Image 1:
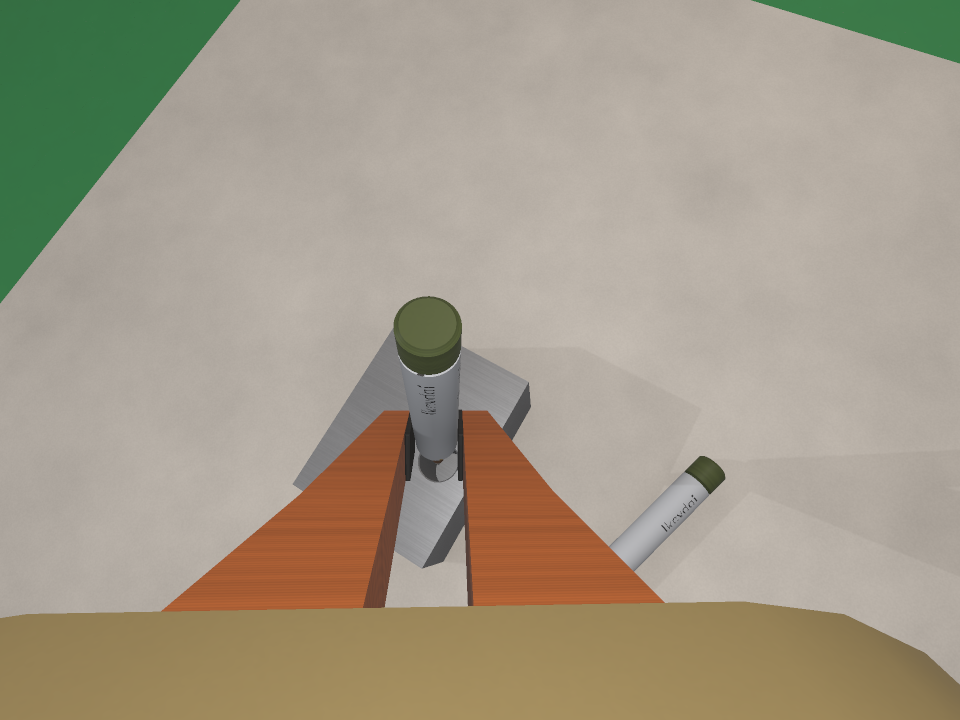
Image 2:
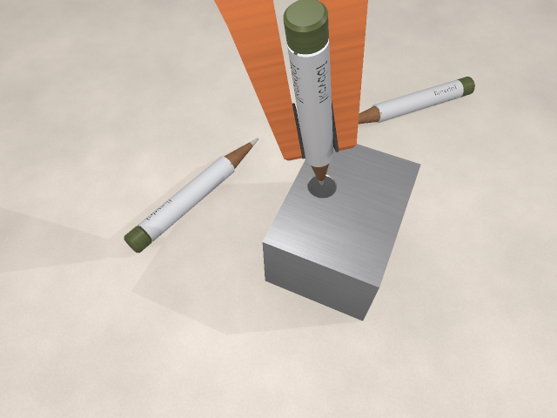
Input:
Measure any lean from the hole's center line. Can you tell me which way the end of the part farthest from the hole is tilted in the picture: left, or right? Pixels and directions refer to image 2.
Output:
Left

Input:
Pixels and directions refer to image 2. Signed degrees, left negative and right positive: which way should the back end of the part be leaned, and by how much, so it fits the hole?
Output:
+6°

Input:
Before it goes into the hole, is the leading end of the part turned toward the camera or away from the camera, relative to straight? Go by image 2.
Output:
away

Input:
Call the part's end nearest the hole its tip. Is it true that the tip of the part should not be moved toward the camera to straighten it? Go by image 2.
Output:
No

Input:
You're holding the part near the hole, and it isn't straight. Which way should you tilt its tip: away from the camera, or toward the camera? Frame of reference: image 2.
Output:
toward

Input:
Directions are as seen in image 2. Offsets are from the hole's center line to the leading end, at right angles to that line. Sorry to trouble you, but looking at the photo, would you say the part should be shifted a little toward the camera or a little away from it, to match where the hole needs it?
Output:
toward

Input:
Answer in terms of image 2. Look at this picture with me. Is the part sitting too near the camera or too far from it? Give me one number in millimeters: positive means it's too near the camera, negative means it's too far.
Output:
-1 mm
